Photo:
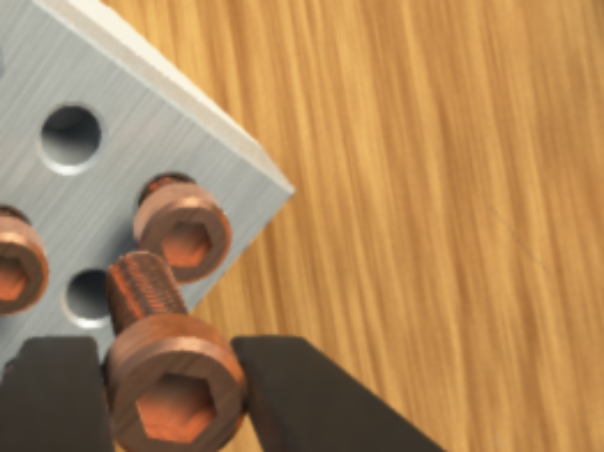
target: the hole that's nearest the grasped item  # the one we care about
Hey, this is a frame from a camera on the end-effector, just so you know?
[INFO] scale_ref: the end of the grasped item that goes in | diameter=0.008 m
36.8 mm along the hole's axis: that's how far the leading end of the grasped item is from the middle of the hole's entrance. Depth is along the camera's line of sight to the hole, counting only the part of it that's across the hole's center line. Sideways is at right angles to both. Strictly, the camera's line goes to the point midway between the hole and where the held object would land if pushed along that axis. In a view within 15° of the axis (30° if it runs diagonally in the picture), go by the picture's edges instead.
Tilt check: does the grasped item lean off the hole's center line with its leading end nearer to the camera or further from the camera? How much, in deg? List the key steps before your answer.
If it were straight, the grasped item would be seen about 27° from end-on
It's seen about 21° from end-on
Its rear end leans 27 - 21 = 6° nearer to the camera, so its leading end points further from the camera
=> further, 6°
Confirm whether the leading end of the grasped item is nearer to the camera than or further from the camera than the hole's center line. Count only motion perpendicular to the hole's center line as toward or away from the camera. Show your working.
Leading end at (138, 284), hole at (71, 138)
Gap along the axis ≈ 36.8 mm
Pushed straight in, it lands at (97, 170)
Its miss has a component of 39.6 px further from the camera
Scale that way ≈ 6.93 px/mm
Offset = 39.6 / 6.93 = 5.7 mm
=> further
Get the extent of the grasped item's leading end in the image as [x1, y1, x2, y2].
[104, 250, 173, 316]
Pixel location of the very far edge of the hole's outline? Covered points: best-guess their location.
(81, 166)
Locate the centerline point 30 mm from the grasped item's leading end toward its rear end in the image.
(175, 401)
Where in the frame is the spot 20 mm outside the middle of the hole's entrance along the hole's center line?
(88, 190)
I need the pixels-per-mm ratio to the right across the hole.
7.3
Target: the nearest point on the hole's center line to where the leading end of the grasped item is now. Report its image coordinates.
(106, 246)
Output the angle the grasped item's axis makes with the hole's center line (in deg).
7°
